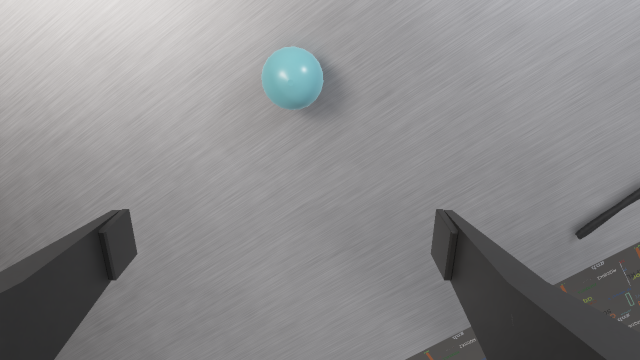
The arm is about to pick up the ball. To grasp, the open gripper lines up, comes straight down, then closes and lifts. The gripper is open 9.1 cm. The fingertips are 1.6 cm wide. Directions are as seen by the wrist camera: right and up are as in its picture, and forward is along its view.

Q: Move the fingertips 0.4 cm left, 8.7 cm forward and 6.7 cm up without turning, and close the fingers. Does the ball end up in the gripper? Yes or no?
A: Yes

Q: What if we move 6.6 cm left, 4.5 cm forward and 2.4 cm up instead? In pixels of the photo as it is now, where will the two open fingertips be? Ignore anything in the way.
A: (26, 160) and (244, 161)

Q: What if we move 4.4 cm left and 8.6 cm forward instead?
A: (127, 209) and (301, 210)

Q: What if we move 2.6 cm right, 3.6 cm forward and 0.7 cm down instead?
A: (244, 237) and (472, 237)

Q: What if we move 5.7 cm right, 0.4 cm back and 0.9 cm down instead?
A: (320, 263) and (629, 263)

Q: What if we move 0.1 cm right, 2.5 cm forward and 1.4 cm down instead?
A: (168, 261) and (415, 261)

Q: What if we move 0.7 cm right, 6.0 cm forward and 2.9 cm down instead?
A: (212, 277) and (410, 277)

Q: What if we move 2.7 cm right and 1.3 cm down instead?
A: (223, 274) and (521, 274)
